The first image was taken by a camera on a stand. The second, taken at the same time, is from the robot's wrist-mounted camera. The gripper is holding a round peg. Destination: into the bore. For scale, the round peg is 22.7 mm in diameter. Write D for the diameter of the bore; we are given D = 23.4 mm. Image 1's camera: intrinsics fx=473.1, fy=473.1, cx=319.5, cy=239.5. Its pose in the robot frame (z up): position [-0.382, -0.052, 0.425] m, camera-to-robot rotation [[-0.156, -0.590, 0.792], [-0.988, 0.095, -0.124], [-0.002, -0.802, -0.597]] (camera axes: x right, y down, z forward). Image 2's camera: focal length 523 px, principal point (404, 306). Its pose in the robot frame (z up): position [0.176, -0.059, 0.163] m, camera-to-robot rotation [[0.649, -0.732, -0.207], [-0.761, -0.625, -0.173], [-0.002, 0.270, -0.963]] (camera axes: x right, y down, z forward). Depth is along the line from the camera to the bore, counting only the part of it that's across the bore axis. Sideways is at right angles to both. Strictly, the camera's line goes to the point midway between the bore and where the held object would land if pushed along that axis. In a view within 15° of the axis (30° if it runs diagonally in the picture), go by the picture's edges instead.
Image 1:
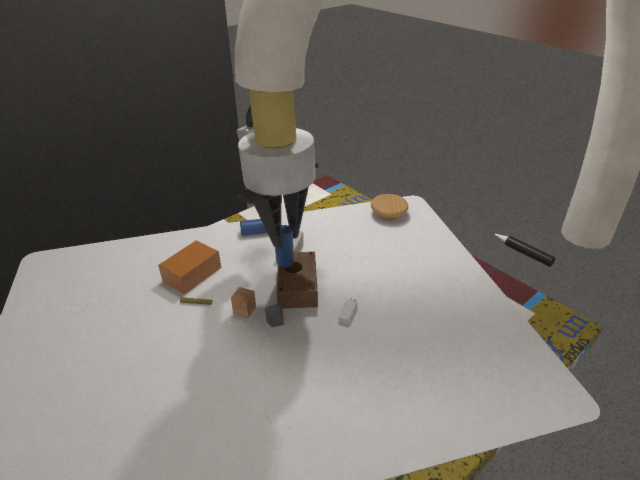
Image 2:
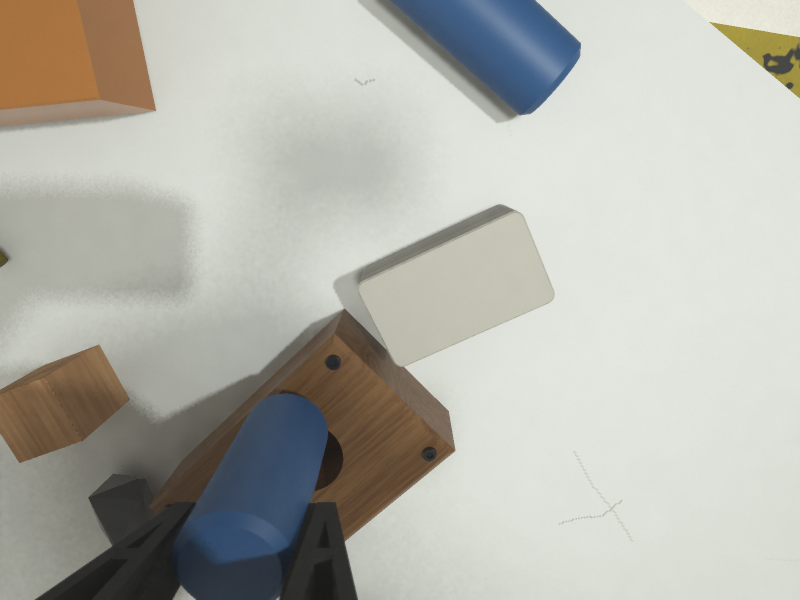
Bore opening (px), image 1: (293, 267)
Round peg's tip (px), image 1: (285, 262)
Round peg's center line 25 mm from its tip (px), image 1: (284, 247)
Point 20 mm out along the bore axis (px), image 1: (292, 255)
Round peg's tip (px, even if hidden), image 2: (288, 427)
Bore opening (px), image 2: (303, 457)
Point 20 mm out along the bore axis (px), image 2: (288, 500)
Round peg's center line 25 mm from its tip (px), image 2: (266, 480)
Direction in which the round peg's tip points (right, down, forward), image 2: [-0.01, -0.27, 0.96]
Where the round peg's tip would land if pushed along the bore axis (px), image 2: (291, 421)
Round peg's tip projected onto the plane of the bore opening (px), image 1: (285, 264)
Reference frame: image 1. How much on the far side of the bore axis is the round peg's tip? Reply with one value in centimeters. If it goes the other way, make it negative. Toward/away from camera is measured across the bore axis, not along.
0.63
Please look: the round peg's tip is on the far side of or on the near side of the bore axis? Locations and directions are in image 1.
Far side
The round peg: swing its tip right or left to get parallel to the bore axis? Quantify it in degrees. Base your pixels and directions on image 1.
1 degree right
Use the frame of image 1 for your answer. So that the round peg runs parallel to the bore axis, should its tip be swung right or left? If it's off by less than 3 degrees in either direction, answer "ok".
ok
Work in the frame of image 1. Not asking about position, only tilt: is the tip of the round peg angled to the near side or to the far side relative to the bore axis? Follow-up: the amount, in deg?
1 degree to the near side
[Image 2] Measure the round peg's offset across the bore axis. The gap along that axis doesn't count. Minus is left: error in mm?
-7.1 mm
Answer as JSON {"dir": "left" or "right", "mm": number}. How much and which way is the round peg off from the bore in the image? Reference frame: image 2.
{"dir": "left", "mm": 7.1}
